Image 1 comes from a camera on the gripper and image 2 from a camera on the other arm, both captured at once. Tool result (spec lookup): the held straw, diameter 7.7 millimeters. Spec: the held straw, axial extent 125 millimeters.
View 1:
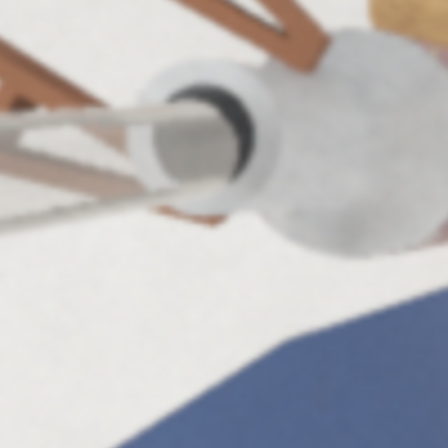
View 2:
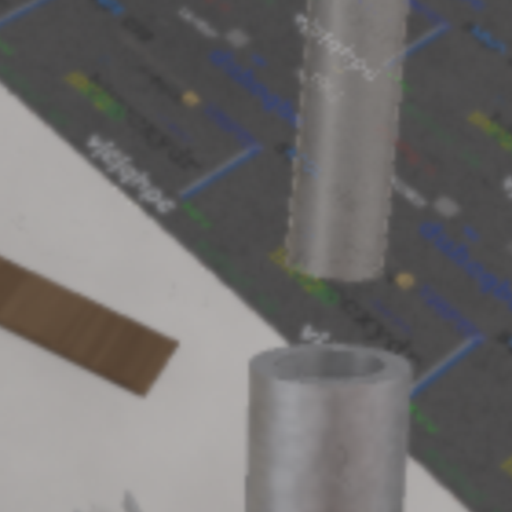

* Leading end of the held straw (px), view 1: (189, 150)
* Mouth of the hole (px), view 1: (203, 136)
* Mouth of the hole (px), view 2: (330, 363)
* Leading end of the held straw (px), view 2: (333, 269)
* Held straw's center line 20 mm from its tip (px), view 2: (357, 12)
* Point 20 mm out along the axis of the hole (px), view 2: (334, 106)
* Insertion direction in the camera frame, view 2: [0.03, 0.98, 0.19]
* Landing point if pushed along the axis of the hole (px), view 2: (331, 358)
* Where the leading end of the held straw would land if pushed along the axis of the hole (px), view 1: (216, 151)
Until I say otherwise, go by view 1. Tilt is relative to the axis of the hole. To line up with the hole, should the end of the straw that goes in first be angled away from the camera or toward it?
away
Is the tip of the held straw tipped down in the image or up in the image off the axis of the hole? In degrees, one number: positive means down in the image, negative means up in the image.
-3.2
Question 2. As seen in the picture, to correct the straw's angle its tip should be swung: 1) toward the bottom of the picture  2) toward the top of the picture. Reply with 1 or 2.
1
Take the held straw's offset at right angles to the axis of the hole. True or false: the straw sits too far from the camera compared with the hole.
False
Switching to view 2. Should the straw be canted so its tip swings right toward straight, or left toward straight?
Right
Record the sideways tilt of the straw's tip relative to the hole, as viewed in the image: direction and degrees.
Left, 4.7°
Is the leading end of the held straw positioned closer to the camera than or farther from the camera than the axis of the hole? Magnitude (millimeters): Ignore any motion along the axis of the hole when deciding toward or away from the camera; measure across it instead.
Farther, 1.6 mm
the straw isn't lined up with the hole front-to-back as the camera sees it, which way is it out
back, away from the camera
